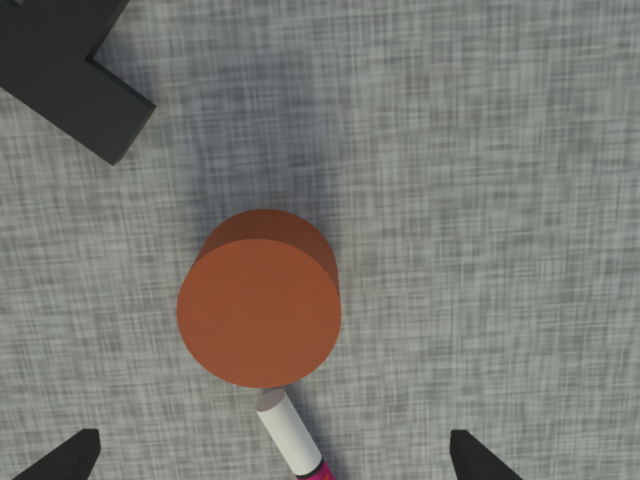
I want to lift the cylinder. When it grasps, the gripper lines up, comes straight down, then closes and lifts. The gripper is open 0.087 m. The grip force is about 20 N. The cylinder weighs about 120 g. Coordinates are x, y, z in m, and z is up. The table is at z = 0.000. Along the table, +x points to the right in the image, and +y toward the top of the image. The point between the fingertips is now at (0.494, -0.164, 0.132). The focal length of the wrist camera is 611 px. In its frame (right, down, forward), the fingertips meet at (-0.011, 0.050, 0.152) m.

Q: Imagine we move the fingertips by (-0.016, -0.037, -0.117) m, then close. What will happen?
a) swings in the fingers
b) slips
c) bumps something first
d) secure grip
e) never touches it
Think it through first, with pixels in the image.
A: Open fingertips: (160, 345) and (354, 346)
Their height above the table: 0.016 m
Way in: clear.
The fingers overlap it by 0.026 m from their tips.
They meet a corner or a slope.
That's too steep for friction to hold.
Answer: b

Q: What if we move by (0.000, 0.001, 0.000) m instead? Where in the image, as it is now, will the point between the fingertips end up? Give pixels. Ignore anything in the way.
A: (275, 436)

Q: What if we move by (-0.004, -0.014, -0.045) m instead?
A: (273, 389)

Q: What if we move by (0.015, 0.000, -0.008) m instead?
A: (333, 420)

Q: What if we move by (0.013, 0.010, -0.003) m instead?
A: (329, 397)

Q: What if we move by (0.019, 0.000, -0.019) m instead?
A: (346, 397)
